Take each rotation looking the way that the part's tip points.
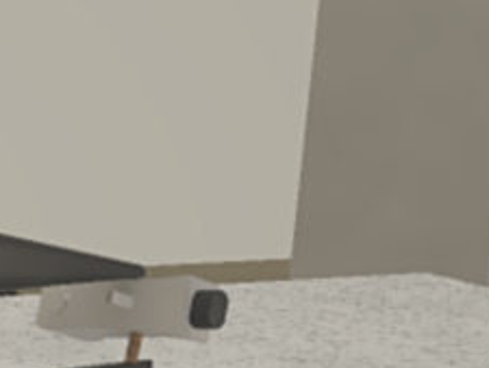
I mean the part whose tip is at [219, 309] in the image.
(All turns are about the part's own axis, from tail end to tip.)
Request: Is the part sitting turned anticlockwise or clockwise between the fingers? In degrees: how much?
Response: 19° anticlockwise
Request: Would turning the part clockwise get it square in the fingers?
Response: Yes
